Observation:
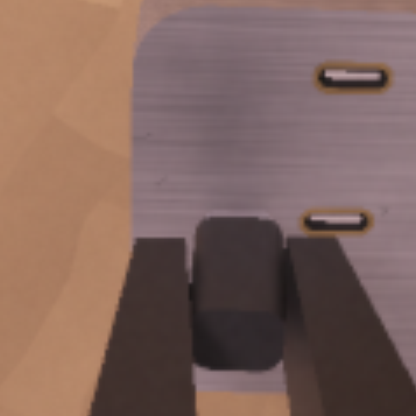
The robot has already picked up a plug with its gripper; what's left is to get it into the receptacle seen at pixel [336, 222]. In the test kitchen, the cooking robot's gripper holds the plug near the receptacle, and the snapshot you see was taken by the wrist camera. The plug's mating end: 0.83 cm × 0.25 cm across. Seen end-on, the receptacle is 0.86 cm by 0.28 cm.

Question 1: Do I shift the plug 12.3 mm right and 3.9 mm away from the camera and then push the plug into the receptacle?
No. Swing the plug's rear end 2° right and 7° away from the camera, pivoting on its tip. Then make that move, and guide it straight in.
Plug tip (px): (238, 218)
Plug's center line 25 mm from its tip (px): (236, 323)
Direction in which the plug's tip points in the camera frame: [0.05, -0.31, 0.95]
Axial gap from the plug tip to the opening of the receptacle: 1.4 mm
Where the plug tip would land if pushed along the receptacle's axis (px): (238, 213)
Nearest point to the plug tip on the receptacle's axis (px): (338, 227)
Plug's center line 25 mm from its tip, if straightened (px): (249, 343)
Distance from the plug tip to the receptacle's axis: 12.9 mm
